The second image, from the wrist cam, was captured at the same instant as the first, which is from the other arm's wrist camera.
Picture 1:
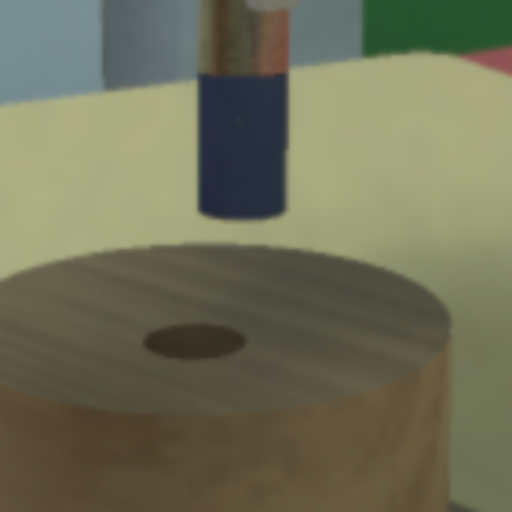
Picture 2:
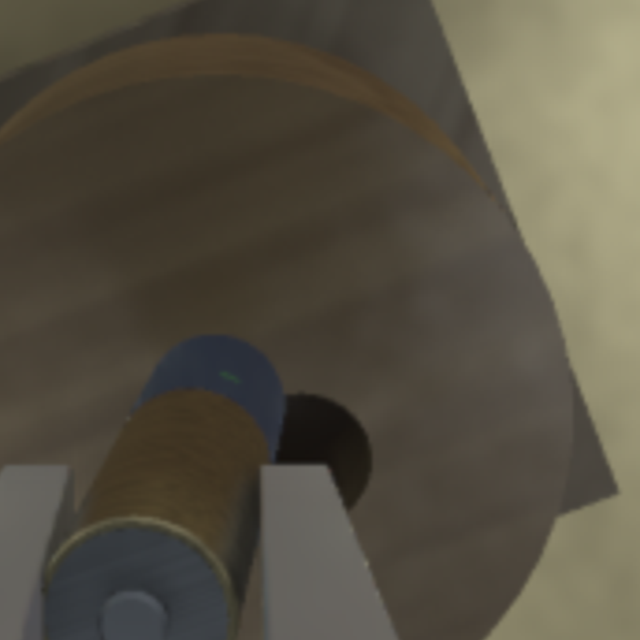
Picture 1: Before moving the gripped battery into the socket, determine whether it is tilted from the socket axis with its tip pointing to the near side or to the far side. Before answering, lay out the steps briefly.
If it were straight, the gripped battery would be seen about 73° from end-on
It's seen about 79° from end-on
Its tail end leans 79 - 73 = 6° to the far side, so its tip points to the near side
Answer: near side

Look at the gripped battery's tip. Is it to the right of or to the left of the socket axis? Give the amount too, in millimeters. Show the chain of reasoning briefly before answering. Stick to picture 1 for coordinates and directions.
Tip at [241, 213], socket at [194, 341]
Gap along the axis ≈ 12.2 mm
Pushed straight in, it lands at [242, 311]
Its miss has a component of 49.0 px right
Scale that way ≈ 8.61 px/mm
Offset = 49.0 / 8.61 = 5.7 mm
Answer: right, 5.7 mm

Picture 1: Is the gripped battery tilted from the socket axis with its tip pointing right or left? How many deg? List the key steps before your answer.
Tip at [241, 213]
20 mm back along its center line: [243, 44]
If it were straight, that would be at [239, 47]
The difference has a component of 4.5 px right
At about 8.81 px/mm, that's 4.5 / 8.81 = 0.5 mm
Its tail end leans asin(0.5 / 20) = 1° that way, so its tip points left
Answer: left, 1°

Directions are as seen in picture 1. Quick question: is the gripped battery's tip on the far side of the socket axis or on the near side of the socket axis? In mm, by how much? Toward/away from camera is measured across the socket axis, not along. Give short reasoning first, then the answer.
Picture 1: tip at [241, 213], socket at [194, 341]
Picture 2: tip at [215, 401], socket at [301, 461]
Let g be the gap along the axis, d the offset away from picture 1's camera, and s the offset to the right in picture 1
s ≈ 5.7 mm
In picture 1 it looks 15.0 mm out along the axis: 0.94 g + 0.35 d = 15.0
In picture 2 it looks -5.9 mm across the axis (right is positive): -0.87 d + 0.49 s = -5.9
Solving: g = 12.2 mm, d = 10.0 mm
Answer: far side, 10.0 mm

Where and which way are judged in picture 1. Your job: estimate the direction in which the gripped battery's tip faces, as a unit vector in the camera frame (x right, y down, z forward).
[0.03, 0.98, 0.21]

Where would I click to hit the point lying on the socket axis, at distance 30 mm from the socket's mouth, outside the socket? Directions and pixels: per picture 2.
[317, 618]

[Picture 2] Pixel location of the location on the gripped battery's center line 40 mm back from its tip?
[146, 590]

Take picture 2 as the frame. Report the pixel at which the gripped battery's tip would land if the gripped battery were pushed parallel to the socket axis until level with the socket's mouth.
[217, 354]
